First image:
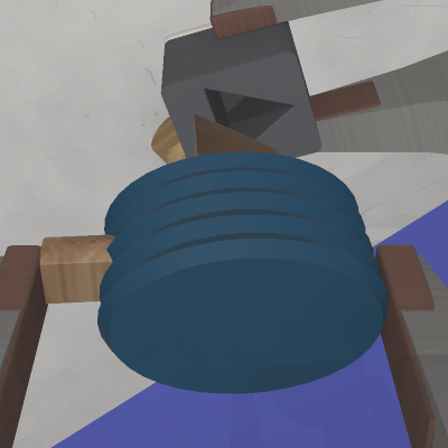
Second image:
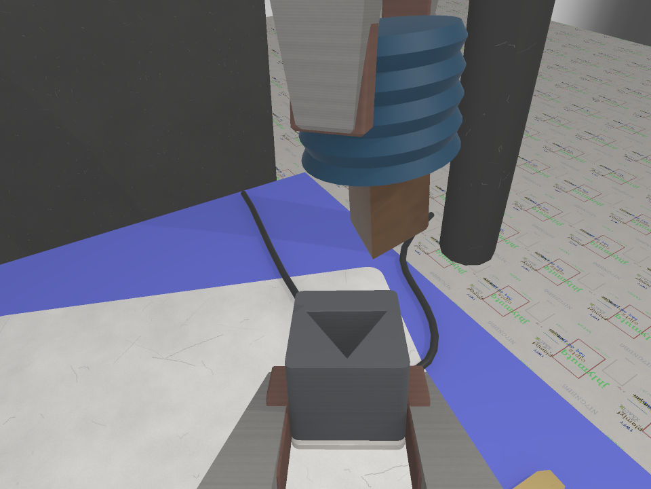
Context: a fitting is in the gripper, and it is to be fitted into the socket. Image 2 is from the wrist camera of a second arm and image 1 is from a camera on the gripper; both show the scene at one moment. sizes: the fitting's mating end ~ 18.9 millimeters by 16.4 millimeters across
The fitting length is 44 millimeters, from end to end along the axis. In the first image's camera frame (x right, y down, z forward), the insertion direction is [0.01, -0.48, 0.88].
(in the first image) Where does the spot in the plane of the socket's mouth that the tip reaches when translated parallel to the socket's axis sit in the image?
x=219, y=91

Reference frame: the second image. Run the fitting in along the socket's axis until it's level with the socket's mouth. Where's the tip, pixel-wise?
x=381, y=317

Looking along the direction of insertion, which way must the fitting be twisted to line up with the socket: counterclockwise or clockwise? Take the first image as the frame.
counterclockwise

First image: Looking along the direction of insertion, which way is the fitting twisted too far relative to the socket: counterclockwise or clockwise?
clockwise

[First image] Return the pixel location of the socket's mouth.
x=242, y=119

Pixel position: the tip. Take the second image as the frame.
x=383, y=236

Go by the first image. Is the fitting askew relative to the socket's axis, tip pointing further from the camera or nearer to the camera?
nearer

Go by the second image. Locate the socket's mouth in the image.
x=346, y=324

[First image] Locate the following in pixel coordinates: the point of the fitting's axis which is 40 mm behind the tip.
x=243, y=307

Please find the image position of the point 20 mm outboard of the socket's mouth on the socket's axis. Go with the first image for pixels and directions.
x=248, y=172

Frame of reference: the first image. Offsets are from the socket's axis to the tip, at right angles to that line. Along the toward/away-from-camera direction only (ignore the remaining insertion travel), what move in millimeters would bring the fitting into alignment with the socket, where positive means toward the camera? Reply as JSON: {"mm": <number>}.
{"mm": -8}

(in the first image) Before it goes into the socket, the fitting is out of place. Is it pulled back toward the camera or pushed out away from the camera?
Pulled back

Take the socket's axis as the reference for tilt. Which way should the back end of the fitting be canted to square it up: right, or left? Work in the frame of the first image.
It should be canted left.

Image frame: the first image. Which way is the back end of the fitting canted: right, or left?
It's canted right.

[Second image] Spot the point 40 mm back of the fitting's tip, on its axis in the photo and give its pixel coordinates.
x=379, y=50

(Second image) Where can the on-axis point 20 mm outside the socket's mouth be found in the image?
x=345, y=253

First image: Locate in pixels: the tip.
x=222, y=150
